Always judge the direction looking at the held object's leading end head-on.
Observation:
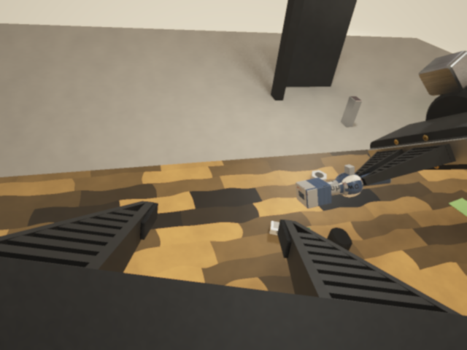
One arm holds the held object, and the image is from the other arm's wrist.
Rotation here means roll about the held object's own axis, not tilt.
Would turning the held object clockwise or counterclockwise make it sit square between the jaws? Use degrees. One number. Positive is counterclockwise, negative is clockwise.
17

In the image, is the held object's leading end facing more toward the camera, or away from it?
Toward
